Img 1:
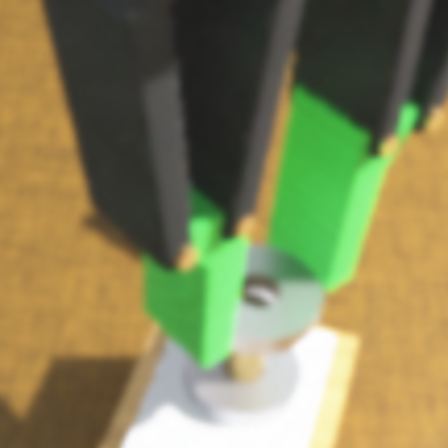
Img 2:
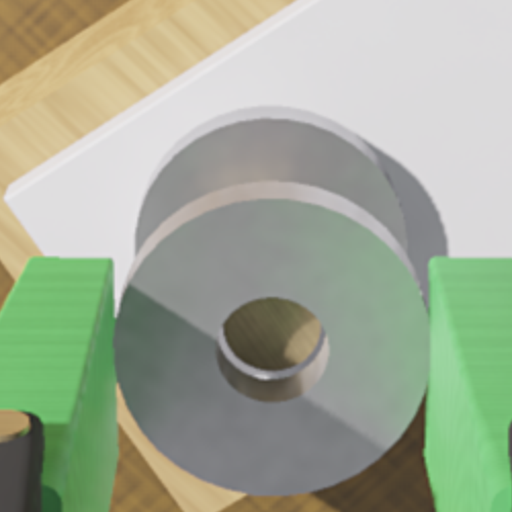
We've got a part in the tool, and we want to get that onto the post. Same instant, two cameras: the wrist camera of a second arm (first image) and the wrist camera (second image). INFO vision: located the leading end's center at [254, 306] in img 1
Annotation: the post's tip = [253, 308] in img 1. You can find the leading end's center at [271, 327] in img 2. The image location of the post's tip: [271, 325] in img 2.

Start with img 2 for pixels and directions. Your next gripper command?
It's lined up and straight, so slide it straight on.
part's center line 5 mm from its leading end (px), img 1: [257, 292]
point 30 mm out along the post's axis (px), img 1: [268, 219]
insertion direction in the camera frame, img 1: [-0.01, 0.64, 0.77]
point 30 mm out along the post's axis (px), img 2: [274, 460]
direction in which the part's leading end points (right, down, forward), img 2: [0.02, -0.22, 0.98]
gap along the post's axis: 1.3 mm
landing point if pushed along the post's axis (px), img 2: [271, 323]
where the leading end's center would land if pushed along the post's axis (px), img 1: [254, 309]
